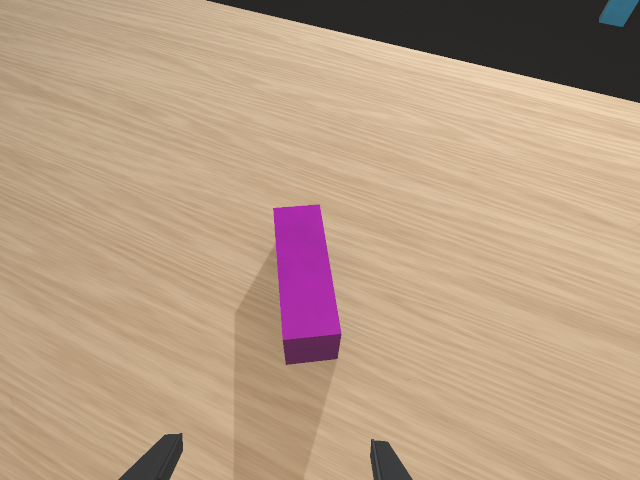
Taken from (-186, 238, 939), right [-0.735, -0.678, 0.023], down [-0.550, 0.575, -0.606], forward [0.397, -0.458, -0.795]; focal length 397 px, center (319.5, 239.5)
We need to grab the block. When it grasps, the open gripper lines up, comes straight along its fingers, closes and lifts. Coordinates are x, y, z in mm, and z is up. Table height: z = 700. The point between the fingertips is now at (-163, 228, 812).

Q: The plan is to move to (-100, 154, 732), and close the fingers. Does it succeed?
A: Yes

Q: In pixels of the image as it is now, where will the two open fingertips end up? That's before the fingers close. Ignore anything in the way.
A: (256, 288) and (347, 291)

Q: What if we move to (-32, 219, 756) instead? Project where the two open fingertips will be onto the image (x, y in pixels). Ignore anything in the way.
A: (79, 266) and (179, 270)

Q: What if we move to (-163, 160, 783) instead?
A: (333, 325) and (461, 330)

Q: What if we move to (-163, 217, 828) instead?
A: (203, 395) and (404, 402)

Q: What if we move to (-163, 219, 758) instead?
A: (234, 449) and (366, 454)

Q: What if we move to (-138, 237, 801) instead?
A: (123, 410) and (289, 415)

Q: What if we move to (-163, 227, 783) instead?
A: (208, 454) and (363, 459)

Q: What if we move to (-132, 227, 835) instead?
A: (98, 335) and (295, 341)
